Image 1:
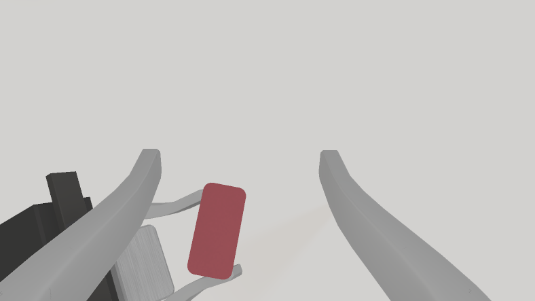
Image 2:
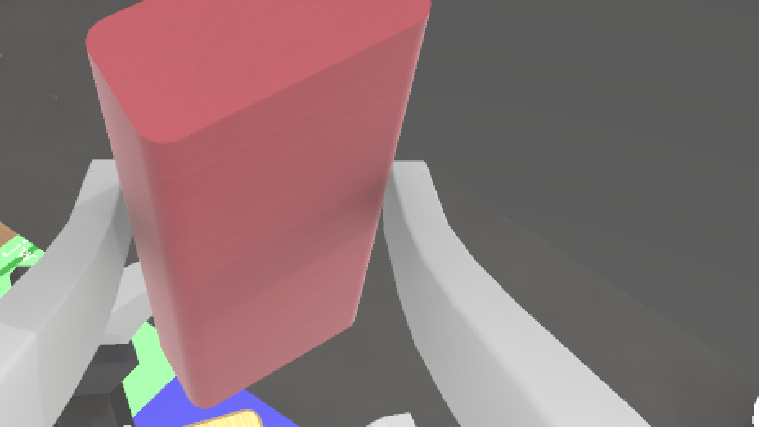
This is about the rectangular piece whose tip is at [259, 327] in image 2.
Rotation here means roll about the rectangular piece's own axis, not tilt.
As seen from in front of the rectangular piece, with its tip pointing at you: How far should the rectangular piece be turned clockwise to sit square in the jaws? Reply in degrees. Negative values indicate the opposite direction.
-30.7

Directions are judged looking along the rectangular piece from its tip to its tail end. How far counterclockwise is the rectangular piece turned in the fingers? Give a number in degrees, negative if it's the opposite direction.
-30.7

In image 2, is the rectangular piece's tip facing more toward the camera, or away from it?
Away

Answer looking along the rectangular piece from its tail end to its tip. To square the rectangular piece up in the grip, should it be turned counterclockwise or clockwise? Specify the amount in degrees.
30.7° clockwise

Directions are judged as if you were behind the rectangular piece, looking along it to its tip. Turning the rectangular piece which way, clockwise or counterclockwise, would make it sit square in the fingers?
Clockwise
